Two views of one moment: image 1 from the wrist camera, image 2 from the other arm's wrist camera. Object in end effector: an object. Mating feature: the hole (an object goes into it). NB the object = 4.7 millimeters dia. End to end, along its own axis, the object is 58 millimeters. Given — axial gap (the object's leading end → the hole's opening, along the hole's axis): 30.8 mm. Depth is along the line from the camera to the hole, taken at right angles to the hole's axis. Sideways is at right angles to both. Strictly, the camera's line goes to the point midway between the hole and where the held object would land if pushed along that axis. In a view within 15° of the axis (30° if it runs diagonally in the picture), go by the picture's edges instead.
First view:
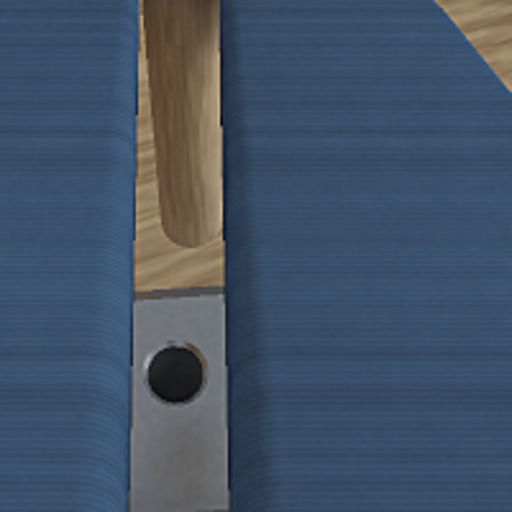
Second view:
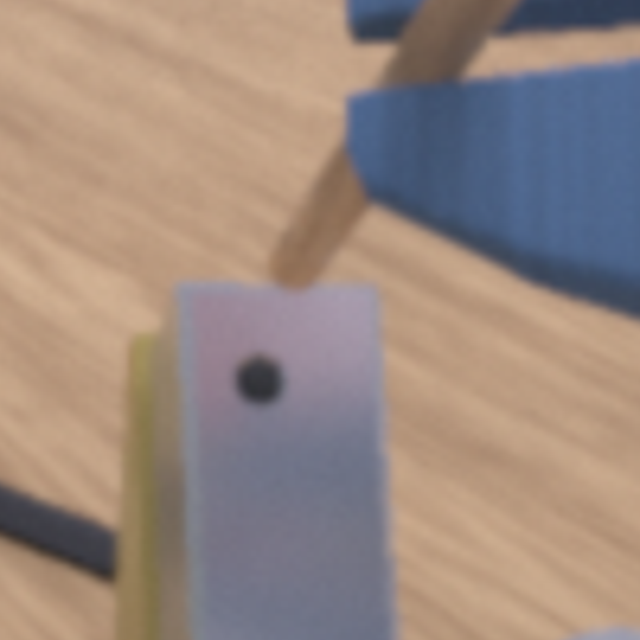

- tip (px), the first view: (191, 217)
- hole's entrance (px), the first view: (175, 372)
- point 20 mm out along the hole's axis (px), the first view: (175, 296)
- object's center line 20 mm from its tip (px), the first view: (186, 116)
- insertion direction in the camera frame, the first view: [0.00, 0.56, 0.83]
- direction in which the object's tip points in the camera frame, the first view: [0.02, 0.54, 0.84]
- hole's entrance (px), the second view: (260, 380)
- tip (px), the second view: (294, 265)
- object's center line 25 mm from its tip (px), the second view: (364, 160)
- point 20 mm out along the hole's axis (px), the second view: (298, 320)
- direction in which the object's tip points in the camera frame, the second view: [-0.12, 0.19, 0.97]
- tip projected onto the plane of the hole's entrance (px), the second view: (237, 367)
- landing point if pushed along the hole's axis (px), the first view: (189, 345)
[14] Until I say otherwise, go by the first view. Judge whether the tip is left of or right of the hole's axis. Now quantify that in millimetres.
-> 1.3 mm right
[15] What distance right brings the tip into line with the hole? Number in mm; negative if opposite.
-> -1.3
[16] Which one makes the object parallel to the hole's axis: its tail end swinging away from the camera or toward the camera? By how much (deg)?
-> 1 degree away
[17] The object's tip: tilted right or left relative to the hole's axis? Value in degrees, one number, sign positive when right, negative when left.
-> 1
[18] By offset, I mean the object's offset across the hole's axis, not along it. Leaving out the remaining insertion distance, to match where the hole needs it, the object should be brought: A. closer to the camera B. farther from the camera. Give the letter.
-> A
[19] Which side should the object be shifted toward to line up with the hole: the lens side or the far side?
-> the lens side
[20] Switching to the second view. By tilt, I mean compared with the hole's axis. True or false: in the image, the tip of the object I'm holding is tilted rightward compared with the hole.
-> False
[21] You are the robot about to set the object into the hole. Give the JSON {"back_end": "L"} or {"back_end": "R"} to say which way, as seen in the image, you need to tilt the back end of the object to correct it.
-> {"back_end": "L"}
